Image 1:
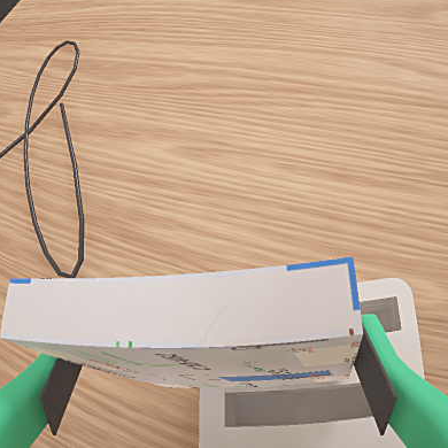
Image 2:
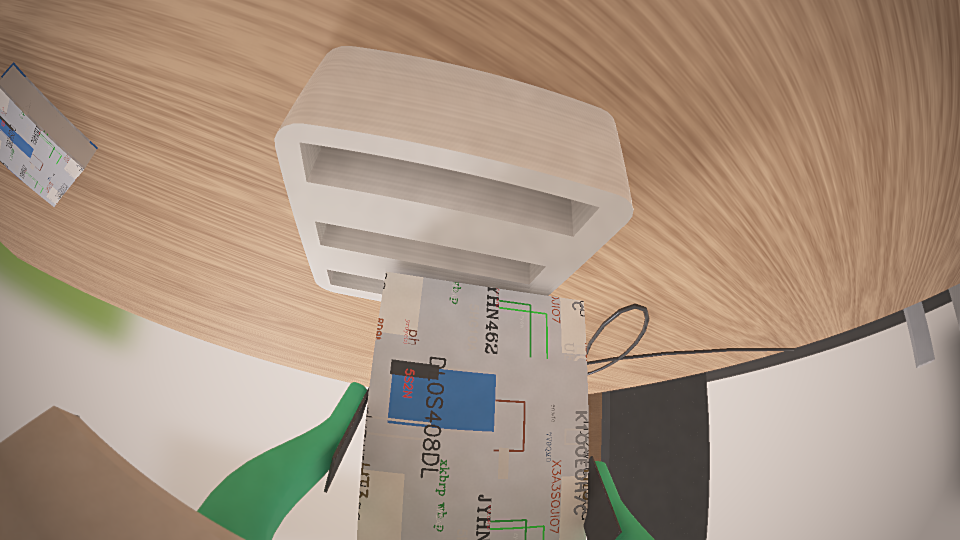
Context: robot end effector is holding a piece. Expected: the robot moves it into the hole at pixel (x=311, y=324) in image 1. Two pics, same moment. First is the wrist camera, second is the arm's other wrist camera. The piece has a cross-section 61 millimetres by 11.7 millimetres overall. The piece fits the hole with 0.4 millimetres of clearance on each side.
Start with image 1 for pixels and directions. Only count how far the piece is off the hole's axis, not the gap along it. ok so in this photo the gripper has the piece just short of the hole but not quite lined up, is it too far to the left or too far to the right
too far to the left
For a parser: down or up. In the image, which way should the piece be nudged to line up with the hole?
up
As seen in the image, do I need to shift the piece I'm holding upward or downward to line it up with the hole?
upward
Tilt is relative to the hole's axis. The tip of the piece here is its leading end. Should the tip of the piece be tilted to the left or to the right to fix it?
The tip should be tilted to the left.
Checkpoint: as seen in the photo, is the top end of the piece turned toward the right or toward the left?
left
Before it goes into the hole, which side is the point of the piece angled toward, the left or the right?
It's angled toward the right.
